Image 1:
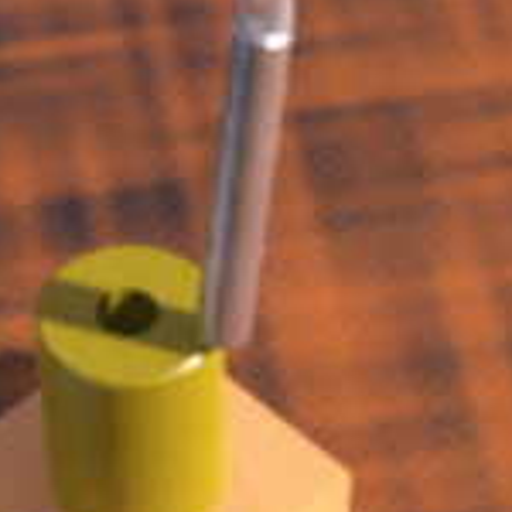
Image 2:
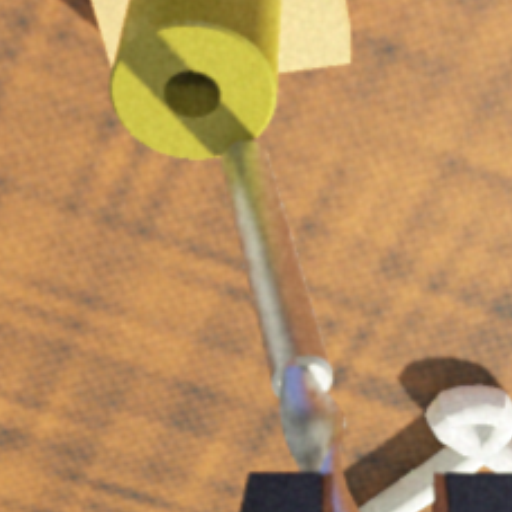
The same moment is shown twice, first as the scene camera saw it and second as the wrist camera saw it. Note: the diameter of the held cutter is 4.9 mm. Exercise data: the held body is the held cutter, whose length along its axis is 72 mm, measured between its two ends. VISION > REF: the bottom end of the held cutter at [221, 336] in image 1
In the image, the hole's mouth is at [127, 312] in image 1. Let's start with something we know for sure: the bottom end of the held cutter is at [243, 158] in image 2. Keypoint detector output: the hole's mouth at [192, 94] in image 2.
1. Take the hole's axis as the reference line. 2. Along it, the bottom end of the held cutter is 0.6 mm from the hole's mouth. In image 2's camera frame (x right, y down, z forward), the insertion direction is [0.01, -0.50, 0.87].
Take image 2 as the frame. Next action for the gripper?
Tilt the held cutter's tail end 11° left and 6° to the far side, pivoting on its leading end. Shift the held cutter 5.8 mm left and 6.7 mm to the near side. Then slide it straight in.
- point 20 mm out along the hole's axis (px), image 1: [118, 153]
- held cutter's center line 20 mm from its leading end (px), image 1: [246, 149]
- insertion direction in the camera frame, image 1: [-0.03, 0.61, 0.79]
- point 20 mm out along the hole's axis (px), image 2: [171, 231]
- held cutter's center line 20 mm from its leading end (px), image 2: [277, 284]
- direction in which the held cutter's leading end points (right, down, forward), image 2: [-0.19, -0.42, 0.89]
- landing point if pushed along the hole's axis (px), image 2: [244, 155]
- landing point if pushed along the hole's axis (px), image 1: [222, 340]
